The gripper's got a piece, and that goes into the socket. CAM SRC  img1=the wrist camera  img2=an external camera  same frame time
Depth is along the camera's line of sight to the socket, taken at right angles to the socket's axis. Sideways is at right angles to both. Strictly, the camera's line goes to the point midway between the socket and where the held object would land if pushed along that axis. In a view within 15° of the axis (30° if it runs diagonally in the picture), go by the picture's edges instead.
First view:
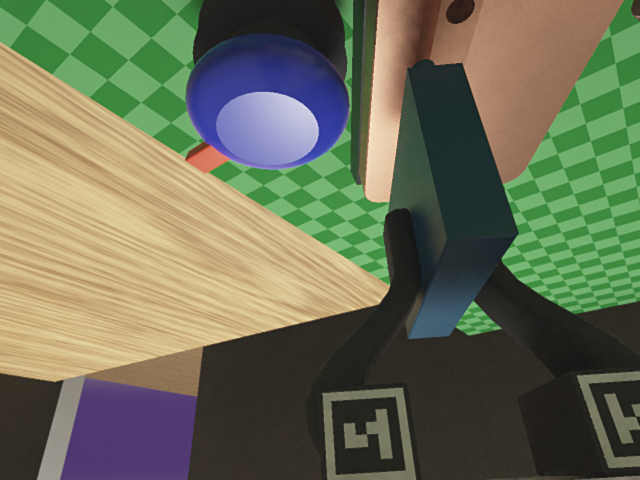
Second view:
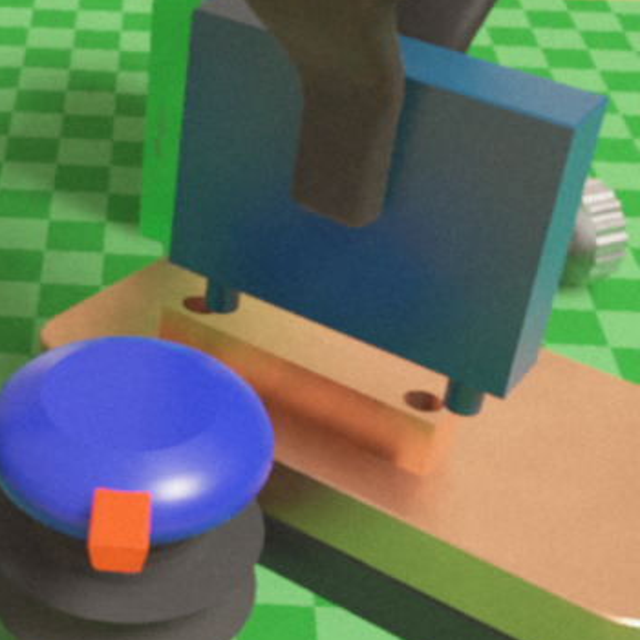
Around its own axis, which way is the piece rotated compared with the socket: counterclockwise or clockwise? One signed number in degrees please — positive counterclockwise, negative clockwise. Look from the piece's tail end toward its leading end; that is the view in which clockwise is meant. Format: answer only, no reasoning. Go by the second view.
1

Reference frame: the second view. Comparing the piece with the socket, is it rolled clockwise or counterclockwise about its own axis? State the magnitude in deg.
counterclockwise, 1°

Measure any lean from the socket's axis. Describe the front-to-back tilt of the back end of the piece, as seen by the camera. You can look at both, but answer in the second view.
Leaning toward the camera

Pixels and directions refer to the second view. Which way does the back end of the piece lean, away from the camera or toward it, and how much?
Toward the camera, 5 degrees.

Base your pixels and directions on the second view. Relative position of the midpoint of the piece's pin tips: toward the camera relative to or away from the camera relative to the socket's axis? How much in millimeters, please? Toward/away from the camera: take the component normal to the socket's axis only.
toward, 12.6 mm

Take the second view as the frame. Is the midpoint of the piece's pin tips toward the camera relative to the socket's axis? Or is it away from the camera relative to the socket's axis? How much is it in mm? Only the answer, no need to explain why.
toward, 12.6 mm

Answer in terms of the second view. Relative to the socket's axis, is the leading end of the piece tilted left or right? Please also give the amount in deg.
right, 2°

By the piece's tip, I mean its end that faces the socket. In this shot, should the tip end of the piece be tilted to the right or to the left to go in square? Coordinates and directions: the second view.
It should be tilted to the left.

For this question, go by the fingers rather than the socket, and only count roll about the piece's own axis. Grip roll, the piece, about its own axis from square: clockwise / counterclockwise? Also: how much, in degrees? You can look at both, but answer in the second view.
0°

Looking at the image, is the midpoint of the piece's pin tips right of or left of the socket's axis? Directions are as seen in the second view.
right

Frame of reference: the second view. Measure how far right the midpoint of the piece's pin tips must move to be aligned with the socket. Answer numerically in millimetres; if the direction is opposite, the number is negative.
-5.0
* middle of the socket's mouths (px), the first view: (441, 85)
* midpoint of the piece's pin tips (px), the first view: (411, 131)
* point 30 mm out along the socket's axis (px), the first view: (474, 162)
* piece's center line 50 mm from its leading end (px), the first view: (444, 280)
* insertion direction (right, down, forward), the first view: [-0.14, -0.86, 0.49]
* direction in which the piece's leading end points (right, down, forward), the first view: [-0.05, -0.87, 0.49]
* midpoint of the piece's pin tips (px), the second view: (336, 355)
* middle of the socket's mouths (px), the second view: (307, 351)
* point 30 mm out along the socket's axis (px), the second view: (338, 200)
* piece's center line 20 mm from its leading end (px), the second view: (354, 254)
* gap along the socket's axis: 7.5 mm
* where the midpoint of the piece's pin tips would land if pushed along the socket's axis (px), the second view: (328, 391)
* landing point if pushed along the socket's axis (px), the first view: (406, 114)

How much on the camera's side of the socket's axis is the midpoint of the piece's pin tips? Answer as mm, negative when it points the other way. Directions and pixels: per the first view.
-4.9
